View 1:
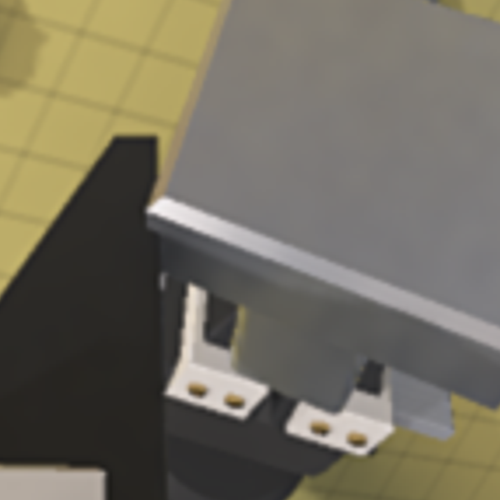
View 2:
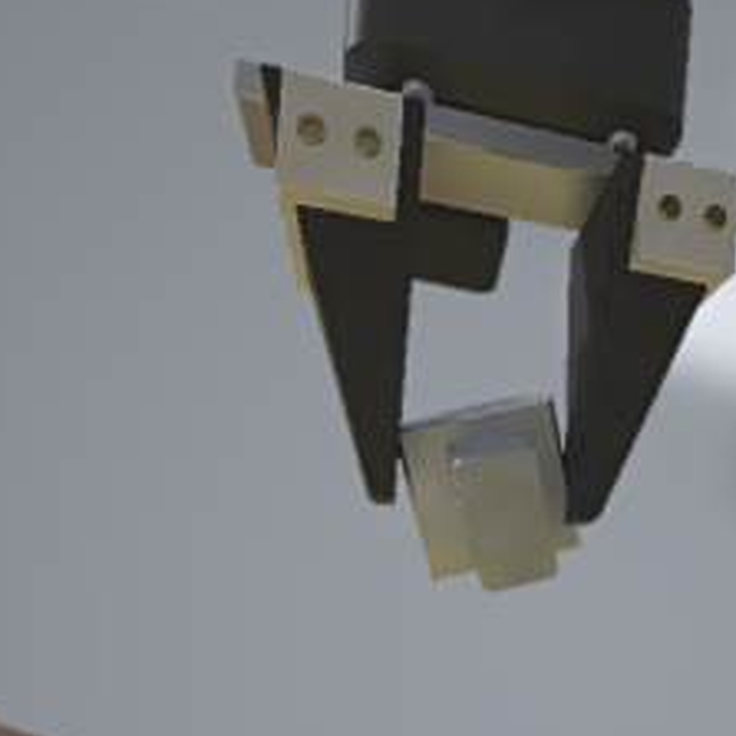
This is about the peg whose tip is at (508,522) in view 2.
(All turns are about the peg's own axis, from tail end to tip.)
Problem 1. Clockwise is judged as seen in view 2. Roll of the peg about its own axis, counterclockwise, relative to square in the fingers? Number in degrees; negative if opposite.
+20
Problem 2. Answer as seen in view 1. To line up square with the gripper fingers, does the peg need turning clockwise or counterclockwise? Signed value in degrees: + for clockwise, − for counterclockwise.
-20
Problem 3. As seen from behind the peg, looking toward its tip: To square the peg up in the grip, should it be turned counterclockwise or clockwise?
Counterclockwise
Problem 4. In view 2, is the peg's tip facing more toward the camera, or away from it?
Toward
